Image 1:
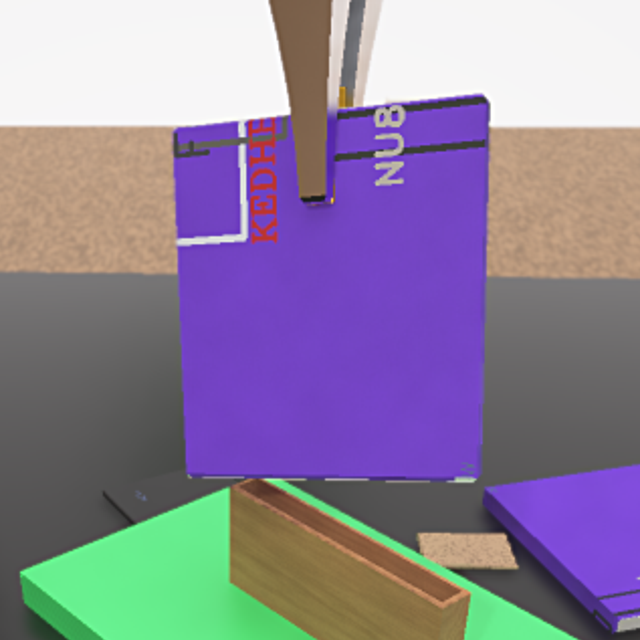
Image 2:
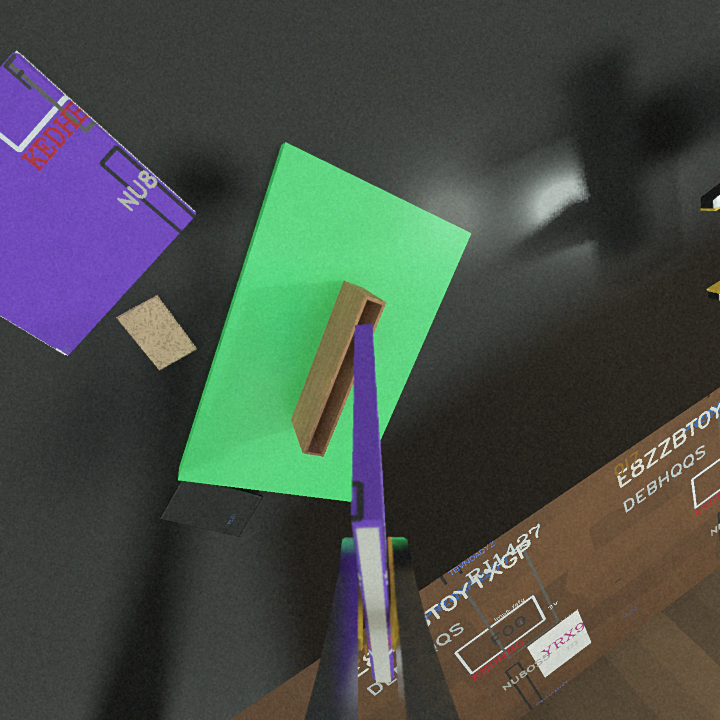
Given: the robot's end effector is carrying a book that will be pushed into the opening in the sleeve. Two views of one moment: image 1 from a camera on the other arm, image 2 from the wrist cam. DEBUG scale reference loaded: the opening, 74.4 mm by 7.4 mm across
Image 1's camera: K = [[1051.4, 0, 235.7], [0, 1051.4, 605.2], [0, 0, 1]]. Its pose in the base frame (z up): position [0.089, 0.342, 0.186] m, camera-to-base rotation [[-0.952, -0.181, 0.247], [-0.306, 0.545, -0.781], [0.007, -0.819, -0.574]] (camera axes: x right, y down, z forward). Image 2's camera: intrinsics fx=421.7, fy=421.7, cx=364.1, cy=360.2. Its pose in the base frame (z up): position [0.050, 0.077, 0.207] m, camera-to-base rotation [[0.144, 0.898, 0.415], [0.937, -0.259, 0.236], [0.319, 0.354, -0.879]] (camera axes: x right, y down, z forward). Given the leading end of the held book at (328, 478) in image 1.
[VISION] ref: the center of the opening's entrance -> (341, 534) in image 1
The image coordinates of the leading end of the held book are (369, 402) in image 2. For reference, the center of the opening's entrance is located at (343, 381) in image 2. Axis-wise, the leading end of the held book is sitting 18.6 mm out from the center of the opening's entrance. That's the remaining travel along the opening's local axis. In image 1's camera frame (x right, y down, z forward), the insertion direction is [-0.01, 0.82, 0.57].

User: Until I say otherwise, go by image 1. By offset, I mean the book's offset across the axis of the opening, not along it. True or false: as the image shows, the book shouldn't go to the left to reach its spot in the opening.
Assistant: True
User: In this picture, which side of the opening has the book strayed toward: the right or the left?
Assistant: It has strayed toward the left.
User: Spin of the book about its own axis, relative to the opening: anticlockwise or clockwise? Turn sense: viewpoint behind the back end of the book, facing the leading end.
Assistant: anticlockwise
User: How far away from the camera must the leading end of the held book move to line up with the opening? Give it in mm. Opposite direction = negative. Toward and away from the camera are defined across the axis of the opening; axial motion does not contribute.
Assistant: +4.8
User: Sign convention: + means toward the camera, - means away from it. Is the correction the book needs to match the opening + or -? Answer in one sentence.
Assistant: The correction is -.
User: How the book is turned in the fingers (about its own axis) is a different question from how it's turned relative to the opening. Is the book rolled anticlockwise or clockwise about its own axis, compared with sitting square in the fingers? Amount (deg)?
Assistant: 5° anticlockwise
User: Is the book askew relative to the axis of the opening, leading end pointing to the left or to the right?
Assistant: right
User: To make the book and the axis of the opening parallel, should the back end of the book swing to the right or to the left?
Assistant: right
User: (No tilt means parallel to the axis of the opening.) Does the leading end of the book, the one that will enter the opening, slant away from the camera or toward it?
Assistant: toward
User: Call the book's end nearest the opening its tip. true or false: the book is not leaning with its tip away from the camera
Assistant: true
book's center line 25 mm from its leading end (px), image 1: (327, 375)
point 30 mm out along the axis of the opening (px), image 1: (349, 429)
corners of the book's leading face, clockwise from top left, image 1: (190, 477), (196, 475), (478, 479), (475, 482)
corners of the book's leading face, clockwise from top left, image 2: (357, 324), (369, 323), (379, 464), (370, 464)
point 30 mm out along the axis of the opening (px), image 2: (365, 412)
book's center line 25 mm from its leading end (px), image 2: (371, 446)
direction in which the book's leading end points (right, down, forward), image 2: [-0.01, -0.55, 0.84]
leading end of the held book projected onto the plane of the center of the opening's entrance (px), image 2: (356, 384)
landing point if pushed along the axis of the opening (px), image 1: (324, 543)
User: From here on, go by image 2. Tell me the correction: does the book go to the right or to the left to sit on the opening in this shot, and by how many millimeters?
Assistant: To the left, 6.0 millimeters
